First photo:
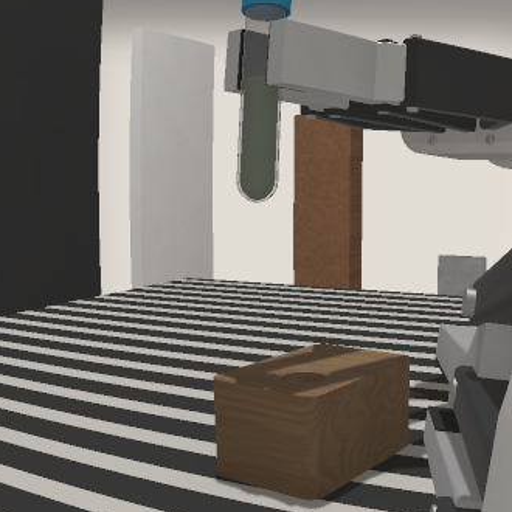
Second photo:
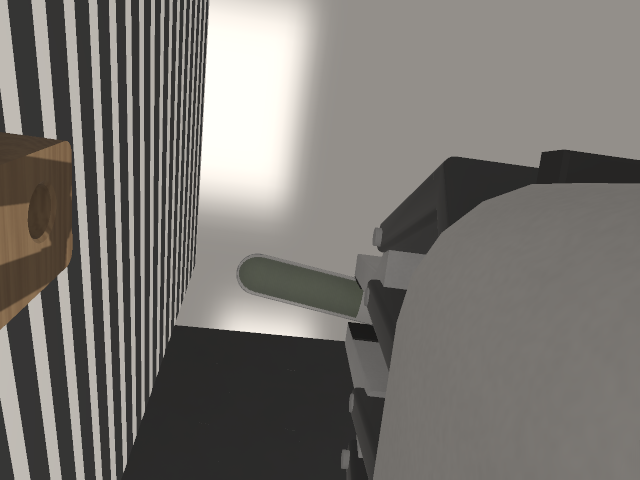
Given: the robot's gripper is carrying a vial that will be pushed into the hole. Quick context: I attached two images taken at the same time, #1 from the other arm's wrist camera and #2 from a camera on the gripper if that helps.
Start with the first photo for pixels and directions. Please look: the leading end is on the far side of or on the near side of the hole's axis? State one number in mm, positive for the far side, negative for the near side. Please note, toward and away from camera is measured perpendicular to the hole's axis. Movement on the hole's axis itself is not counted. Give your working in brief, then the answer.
The first photo: leading end at [256, 201], hole at [304, 374]
The second photo: leading end at [237, 269], hole at [42, 211]
Let g be the gap along the axis, d the offset away from the first photo's camera, and s the offset to the right in the first photo
s ≈ -16.4 mm
In the first photo it looks 60.4 mm out along the axis: 0.97 g + 0.25 d + 0.01 s = 60.4
In the second photo it looks 11.9 mm across the axis (down is positive): 0.84 d - 0.54 s = 11.9
Solving: g = 61.5 mm, d = 3.6 mm
So: 3.6
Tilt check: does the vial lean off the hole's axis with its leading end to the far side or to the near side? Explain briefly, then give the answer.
If it were straight, the vial would be seen about 88° from end-on
It's seen about 98° from end-on
Its back end leans 98 - 88 = 10° to the far side, so its leading end points to the near side
So: near side
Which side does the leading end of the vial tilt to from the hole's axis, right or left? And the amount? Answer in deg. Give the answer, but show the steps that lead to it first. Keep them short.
Leading end at [256, 201]
50 mm back along its center line: [262, 66]
If it were straight, that would be at [258, 60]
The difference has a component of 3.9 px right
At about 2.79 px/mm, that's 3.9 / 2.79 = 1.4 mm
Its back end leans asin(1.4 / 50) = 2° that way, so its leading end points left
So: left, 2 degrees
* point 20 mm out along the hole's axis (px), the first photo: [303, 320]
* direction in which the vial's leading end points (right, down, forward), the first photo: [-0.01, 1.00, -0.04]
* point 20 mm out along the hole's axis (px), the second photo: [108, 219]
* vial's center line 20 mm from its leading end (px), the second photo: [292, 283]
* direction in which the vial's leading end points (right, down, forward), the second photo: [-0.97, -0.25, 0.01]
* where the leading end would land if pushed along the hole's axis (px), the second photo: [53, 248]
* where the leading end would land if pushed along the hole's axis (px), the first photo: [258, 373]
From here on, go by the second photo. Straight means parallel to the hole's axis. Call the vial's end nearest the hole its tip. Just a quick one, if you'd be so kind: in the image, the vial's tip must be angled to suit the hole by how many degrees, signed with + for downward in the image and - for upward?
+8°
